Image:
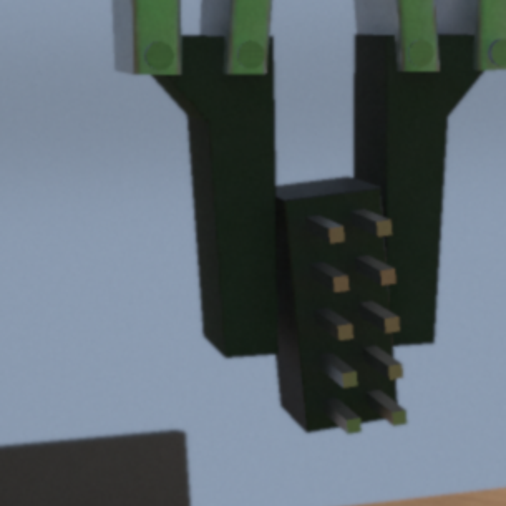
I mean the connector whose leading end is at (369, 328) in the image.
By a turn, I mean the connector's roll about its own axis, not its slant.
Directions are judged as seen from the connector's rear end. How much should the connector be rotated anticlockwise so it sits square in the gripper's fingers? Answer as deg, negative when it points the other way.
5.2
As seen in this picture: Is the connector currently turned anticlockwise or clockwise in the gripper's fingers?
Anticlockwise
